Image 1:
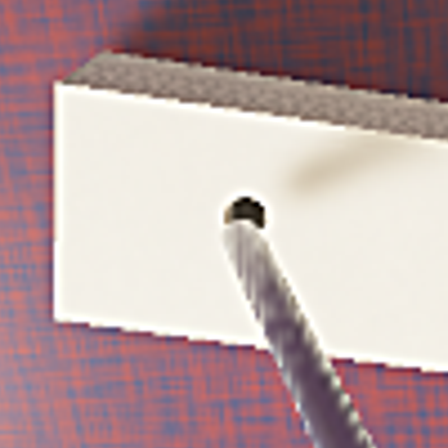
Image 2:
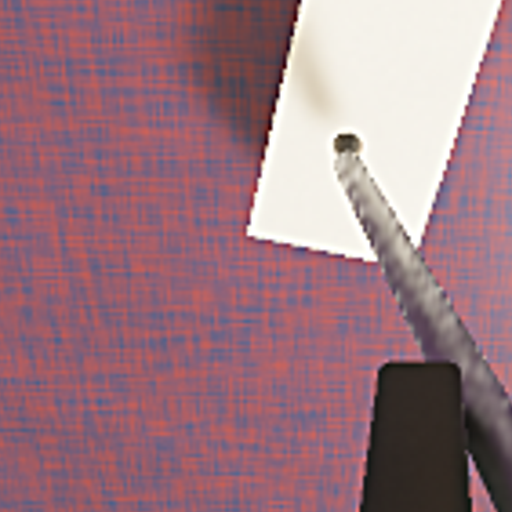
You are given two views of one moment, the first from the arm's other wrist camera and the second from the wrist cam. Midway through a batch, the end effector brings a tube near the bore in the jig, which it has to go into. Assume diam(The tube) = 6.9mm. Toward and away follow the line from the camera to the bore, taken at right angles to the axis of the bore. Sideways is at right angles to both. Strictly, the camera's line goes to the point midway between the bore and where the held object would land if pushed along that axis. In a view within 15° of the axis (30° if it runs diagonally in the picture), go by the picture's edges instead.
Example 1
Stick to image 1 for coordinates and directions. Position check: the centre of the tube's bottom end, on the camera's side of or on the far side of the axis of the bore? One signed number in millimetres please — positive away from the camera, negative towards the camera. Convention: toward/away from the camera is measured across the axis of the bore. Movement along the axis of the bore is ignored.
1

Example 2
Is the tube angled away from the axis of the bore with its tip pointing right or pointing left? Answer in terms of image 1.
left

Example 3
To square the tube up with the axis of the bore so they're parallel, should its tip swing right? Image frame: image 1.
yes

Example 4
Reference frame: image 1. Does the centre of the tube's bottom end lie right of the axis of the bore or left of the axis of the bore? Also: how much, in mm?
0 mm
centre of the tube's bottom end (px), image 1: (240, 237)
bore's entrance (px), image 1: (246, 217)
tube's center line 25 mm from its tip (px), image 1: (278, 314)
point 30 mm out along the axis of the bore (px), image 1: (219, 281)
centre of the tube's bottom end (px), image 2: (347, 165)
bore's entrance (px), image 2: (346, 145)
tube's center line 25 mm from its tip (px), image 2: (364, 195)
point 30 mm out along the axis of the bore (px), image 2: (338, 223)
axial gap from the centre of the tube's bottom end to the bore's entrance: 8 mm
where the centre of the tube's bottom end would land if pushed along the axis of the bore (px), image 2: (349, 145)
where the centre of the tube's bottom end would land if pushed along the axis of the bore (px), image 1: (247, 221)

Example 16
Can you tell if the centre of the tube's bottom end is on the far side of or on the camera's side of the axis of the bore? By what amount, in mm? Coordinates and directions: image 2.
0 mm

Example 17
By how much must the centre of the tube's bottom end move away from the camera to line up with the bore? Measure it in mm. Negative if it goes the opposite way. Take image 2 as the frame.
0
